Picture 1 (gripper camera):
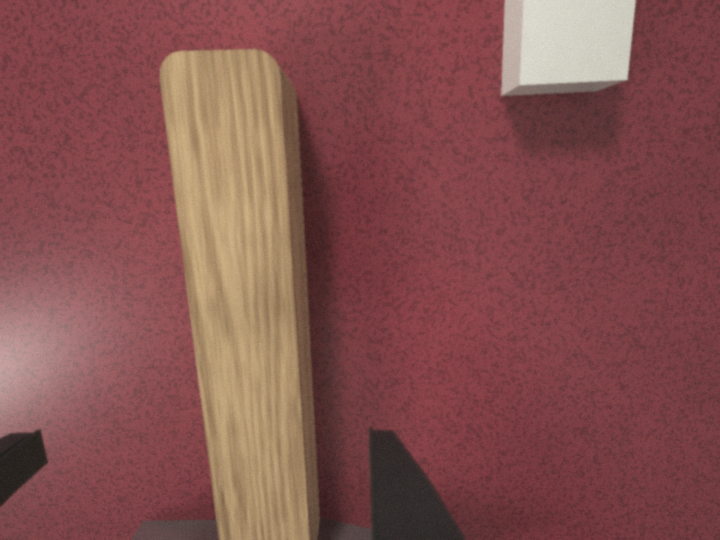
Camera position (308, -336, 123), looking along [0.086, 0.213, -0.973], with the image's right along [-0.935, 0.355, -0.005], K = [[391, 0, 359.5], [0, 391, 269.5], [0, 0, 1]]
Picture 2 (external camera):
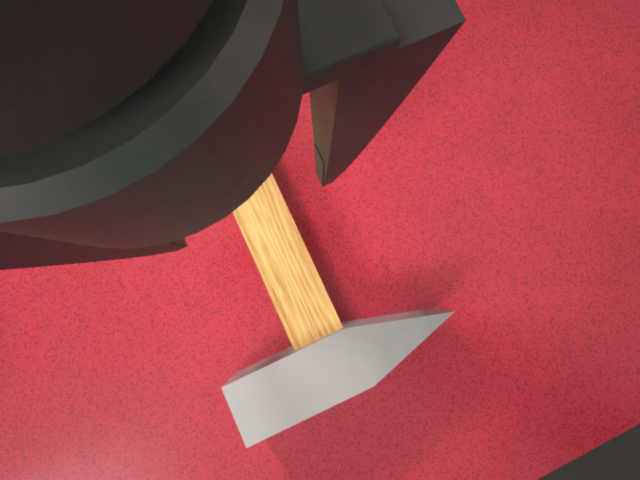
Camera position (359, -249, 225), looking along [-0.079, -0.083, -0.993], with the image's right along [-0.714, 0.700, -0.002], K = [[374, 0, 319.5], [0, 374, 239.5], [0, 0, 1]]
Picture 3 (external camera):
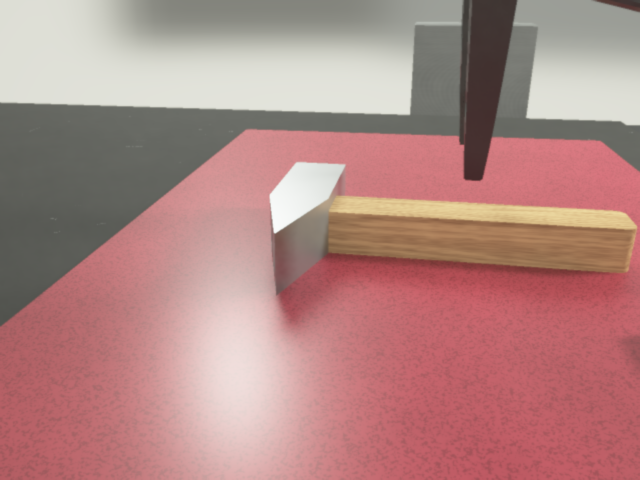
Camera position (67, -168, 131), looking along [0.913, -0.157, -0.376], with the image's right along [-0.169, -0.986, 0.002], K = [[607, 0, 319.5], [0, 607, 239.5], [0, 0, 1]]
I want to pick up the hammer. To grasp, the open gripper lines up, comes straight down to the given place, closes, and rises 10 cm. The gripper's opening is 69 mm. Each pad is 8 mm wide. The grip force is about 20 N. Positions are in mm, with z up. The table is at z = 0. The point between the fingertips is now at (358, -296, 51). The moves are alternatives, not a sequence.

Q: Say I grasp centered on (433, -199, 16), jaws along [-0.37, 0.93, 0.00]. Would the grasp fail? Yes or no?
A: Yes

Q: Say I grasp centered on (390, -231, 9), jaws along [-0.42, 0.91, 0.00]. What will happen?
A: A finger hits the hammer on the way in.

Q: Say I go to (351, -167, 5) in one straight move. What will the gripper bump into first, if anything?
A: The hammer
